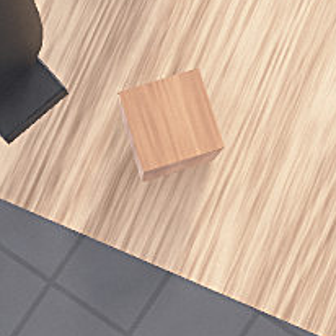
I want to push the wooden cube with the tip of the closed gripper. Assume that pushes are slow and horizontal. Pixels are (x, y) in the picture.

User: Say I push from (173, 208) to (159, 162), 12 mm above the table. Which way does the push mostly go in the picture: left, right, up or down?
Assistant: up

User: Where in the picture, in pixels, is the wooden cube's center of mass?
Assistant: (168, 128)

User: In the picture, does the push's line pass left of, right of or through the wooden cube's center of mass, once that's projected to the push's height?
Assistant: Left of it

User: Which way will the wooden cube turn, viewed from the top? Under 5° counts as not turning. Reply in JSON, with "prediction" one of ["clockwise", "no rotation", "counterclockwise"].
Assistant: {"prediction": "clockwise"}
